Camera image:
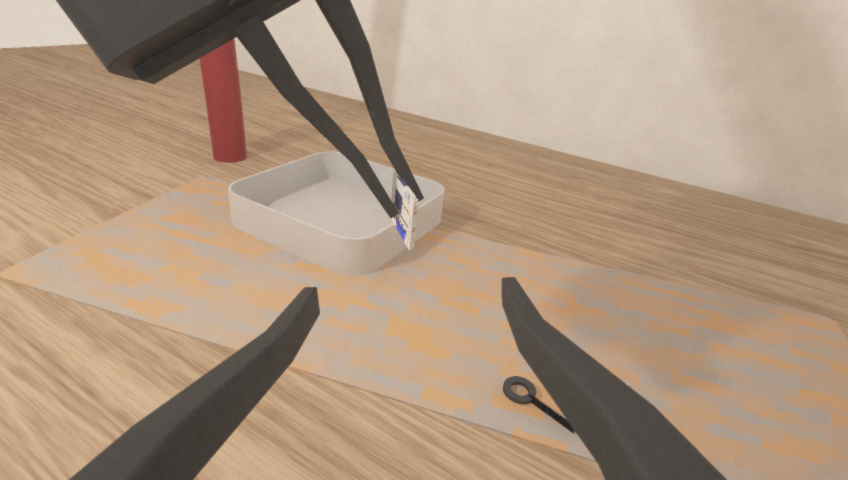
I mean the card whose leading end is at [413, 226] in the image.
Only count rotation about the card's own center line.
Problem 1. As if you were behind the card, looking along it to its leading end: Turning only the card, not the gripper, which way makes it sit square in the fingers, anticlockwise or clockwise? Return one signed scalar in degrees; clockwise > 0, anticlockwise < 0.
+30
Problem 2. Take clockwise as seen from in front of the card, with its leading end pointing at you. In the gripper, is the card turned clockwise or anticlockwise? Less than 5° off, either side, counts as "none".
clockwise
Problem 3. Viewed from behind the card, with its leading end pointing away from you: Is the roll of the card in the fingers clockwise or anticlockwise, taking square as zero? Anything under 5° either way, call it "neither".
anticlockwise
